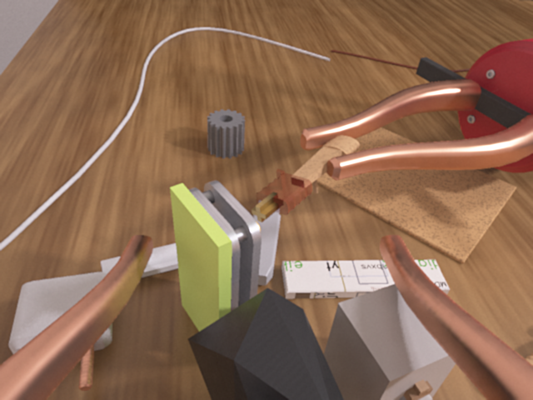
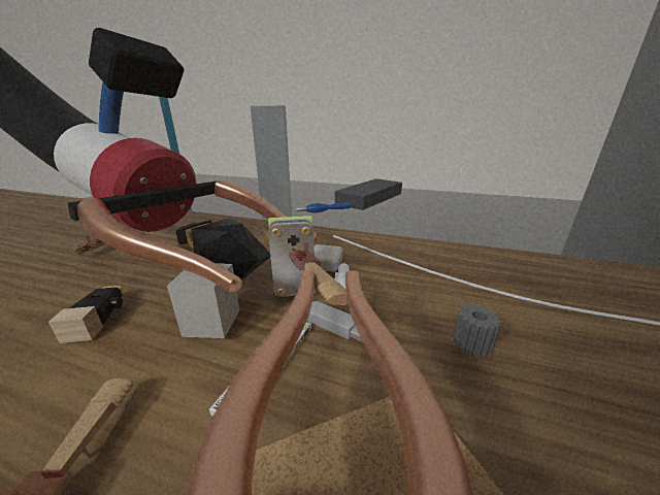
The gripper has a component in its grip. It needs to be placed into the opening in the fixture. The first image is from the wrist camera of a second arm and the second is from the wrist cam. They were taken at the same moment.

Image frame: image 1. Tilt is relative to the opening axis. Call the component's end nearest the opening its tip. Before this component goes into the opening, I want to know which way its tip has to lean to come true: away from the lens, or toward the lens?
Away from the lens
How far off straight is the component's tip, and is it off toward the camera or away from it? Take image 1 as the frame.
11°, toward the camera
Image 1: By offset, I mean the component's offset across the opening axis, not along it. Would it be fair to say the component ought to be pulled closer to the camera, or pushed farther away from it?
pulled
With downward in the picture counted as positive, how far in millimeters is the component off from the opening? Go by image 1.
+0.7 mm
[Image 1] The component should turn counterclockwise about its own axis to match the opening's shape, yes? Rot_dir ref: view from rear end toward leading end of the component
yes
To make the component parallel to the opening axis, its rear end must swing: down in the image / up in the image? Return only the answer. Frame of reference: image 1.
down
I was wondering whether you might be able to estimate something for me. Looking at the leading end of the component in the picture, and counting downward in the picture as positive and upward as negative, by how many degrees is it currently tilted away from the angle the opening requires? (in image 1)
+13°
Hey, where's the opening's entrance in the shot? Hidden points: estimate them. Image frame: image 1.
(232, 223)
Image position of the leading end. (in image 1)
(258, 214)
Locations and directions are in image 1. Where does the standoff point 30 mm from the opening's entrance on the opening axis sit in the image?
(298, 195)
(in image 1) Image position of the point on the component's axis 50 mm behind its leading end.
(328, 157)
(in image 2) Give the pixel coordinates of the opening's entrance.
(293, 240)
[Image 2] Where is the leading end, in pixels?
(295, 250)
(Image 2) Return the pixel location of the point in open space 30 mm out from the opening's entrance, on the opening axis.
(295, 259)
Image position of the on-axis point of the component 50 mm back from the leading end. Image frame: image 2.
(326, 284)
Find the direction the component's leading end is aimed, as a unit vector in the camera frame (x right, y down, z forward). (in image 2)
[-0.43, -0.36, 0.83]
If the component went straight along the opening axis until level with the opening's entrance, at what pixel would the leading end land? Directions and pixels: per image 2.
(295, 243)
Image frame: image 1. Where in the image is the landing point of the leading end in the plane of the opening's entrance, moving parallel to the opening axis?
(230, 226)
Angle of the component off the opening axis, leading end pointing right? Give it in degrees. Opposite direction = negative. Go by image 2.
-17
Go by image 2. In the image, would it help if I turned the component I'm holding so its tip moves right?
Yes
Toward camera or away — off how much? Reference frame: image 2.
2.1 mm away from the camera.
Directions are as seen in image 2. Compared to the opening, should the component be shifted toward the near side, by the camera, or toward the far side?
Toward the near side, 2.1 mm.
